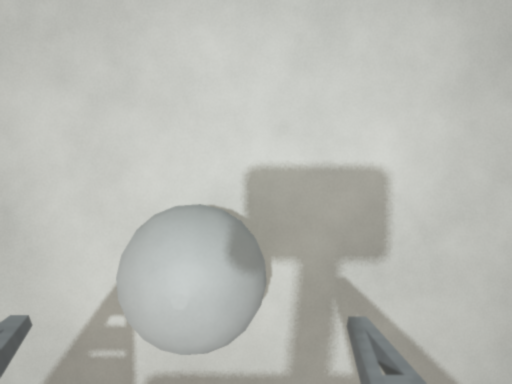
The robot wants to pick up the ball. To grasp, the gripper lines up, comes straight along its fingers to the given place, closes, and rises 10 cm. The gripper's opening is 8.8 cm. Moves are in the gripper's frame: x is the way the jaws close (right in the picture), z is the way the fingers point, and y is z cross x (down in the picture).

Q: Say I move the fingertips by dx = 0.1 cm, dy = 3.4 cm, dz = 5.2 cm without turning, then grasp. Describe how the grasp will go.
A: It's held firmly, and lifts cleanly.
